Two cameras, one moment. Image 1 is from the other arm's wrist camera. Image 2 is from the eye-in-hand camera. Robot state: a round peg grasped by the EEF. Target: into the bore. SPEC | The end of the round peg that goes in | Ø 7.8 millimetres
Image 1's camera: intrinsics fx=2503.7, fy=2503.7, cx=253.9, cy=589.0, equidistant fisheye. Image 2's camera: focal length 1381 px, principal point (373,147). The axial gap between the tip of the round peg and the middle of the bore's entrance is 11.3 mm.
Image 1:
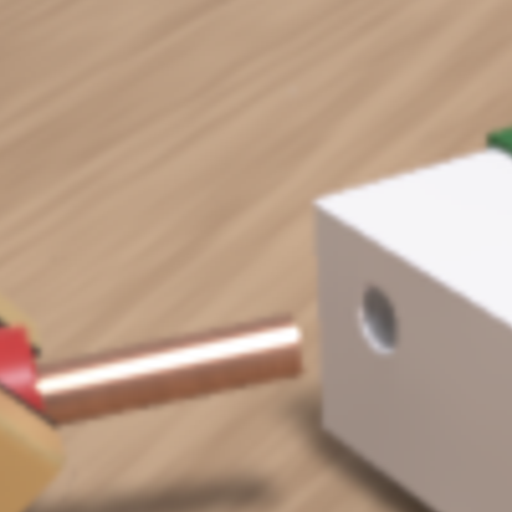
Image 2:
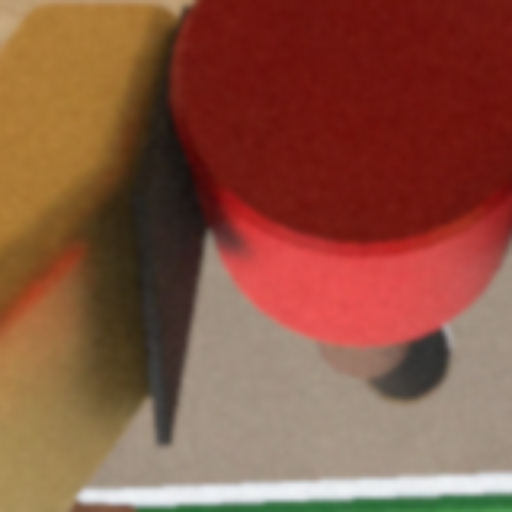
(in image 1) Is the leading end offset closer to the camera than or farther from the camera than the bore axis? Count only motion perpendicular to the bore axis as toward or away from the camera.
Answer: Farther
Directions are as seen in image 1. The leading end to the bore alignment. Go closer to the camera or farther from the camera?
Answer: Closer
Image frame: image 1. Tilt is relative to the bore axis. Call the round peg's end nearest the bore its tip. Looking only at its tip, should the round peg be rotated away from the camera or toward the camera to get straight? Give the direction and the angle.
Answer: Away from the camera, 21°
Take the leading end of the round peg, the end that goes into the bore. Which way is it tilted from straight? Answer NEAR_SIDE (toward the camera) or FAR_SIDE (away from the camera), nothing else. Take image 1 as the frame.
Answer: NEAR_SIDE
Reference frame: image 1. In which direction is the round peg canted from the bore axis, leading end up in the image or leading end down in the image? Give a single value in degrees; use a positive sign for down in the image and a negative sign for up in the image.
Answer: 6
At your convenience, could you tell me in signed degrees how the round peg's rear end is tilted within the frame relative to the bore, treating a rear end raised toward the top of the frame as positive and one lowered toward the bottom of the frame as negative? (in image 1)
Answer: +6°
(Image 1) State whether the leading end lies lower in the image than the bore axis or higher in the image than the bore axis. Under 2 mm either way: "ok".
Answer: ok
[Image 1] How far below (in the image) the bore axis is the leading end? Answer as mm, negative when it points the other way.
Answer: 0.0
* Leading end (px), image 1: (296,344)
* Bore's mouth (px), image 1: (377,318)
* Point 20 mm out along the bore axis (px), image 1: (235,363)
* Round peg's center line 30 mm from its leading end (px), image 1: (49,395)
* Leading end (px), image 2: (363,329)
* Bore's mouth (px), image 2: (404,353)
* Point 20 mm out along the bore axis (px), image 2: (314,318)
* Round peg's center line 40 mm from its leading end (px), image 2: (363,138)
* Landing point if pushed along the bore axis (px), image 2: (410,348)
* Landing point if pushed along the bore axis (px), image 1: (375,319)
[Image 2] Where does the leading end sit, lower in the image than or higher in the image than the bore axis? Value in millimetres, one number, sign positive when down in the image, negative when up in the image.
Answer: -0.5
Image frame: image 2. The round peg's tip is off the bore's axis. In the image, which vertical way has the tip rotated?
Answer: Down
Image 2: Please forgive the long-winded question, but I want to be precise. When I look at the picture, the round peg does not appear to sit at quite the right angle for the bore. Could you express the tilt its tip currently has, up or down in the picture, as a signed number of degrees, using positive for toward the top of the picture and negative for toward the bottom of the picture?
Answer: -13°
